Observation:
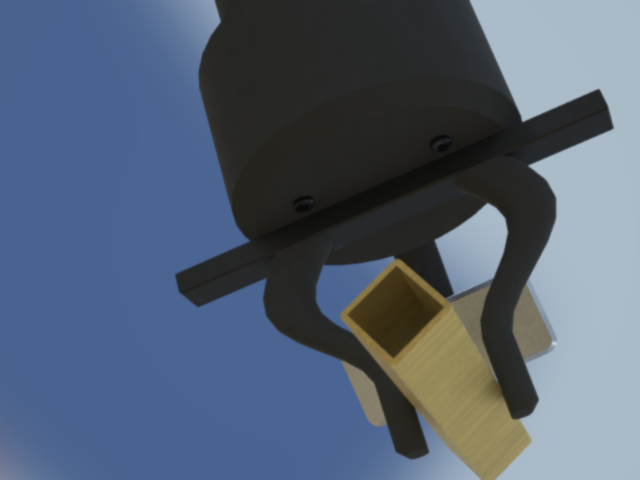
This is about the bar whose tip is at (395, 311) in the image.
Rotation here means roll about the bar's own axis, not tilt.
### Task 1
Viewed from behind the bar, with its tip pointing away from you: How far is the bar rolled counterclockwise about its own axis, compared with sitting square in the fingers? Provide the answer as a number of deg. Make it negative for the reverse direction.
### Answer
-26
